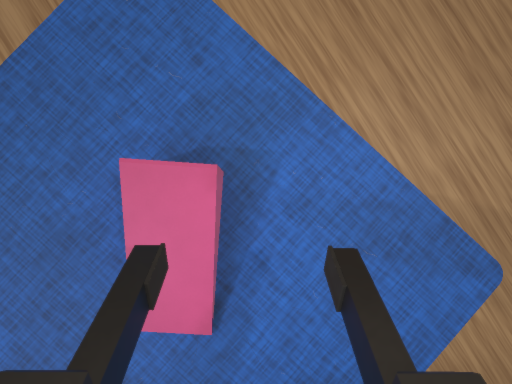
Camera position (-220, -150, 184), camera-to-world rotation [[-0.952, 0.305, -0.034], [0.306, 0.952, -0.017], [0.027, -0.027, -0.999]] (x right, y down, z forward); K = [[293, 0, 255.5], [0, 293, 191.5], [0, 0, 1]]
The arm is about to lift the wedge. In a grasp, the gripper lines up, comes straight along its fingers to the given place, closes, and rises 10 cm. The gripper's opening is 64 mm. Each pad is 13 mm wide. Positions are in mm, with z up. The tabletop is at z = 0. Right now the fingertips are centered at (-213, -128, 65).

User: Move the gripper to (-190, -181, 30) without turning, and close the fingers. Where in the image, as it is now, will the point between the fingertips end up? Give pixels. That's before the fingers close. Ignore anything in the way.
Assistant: (175, 160)

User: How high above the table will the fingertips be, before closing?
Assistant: 30 mm

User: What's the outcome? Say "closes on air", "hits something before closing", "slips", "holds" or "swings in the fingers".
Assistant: holds

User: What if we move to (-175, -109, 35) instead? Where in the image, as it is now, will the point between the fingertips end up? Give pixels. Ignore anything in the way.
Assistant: (186, 304)

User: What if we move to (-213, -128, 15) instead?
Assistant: (247, 239)

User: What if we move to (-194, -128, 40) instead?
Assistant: (210, 258)

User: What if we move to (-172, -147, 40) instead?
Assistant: (155, 236)

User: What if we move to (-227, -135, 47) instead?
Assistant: (270, 225)

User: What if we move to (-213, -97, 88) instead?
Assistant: (276, 362)

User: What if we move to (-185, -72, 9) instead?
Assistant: (231, 344)

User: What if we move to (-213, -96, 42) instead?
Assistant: (267, 312)
